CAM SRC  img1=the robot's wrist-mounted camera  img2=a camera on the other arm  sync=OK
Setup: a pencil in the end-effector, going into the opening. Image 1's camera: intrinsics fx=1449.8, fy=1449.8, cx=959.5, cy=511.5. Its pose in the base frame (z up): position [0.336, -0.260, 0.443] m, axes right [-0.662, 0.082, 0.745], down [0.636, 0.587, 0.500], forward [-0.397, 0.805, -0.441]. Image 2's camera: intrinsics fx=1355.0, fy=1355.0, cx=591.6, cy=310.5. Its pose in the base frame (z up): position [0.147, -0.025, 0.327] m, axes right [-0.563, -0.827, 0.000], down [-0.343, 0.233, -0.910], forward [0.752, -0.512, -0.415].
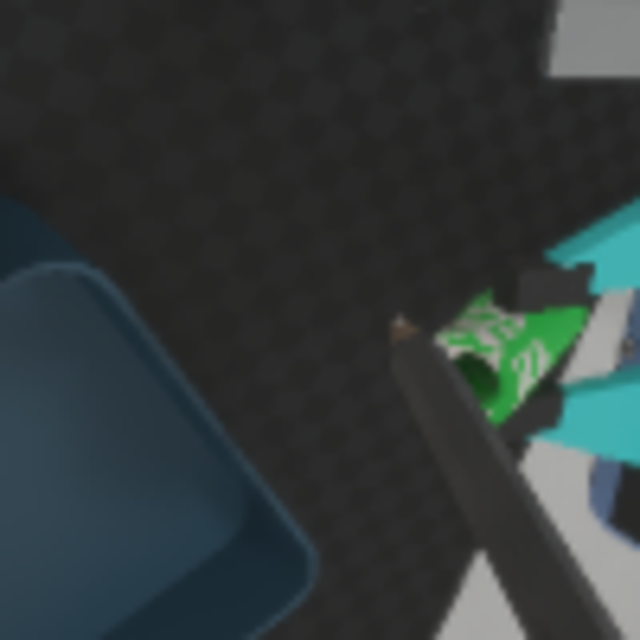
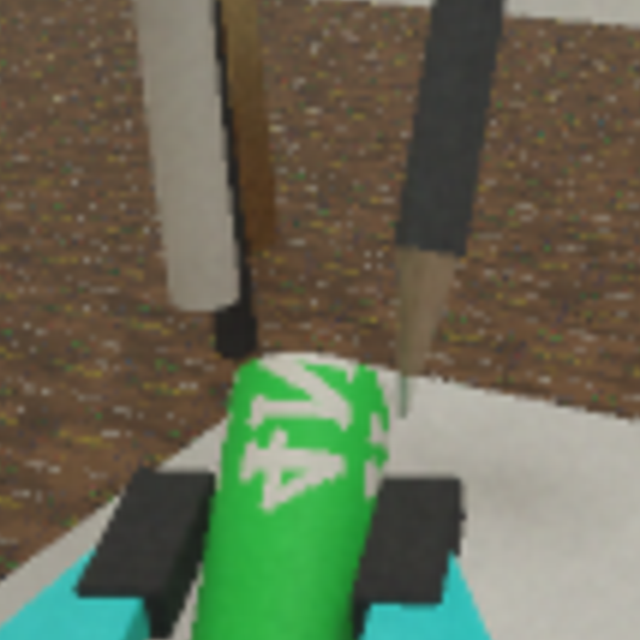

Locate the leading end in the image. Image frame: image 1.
[397, 320]
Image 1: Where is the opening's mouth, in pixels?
[468, 380]
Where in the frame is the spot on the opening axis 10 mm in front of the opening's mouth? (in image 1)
[448, 401]
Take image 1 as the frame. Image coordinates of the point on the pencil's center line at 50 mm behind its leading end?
[453, 422]
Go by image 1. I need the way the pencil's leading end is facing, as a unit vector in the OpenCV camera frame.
[-0.47, -0.40, 0.79]
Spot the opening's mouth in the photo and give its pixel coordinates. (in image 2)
[314, 390]
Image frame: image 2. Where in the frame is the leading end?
[402, 417]
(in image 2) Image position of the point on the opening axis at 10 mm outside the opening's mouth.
[324, 313]
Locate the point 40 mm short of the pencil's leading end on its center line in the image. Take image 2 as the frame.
[453, 96]
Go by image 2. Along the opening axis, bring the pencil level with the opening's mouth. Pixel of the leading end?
[400, 437]
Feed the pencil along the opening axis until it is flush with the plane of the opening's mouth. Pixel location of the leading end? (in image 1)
[403, 315]
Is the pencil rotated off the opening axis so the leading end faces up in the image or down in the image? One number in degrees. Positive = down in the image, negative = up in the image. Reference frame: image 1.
-1
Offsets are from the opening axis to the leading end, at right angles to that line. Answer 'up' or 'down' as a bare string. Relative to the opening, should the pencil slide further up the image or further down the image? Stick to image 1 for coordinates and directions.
down
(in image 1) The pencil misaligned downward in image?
No
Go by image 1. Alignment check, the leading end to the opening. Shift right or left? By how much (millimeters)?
right, 10 mm
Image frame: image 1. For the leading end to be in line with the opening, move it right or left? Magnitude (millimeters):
right, 10 mm
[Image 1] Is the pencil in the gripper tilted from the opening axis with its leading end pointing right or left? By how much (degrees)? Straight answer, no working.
left, 30°
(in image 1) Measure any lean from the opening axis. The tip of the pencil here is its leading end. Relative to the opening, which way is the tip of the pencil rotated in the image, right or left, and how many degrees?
Left, 30 degrees
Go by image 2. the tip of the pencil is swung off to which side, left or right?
left
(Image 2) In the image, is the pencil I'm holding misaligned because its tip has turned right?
No
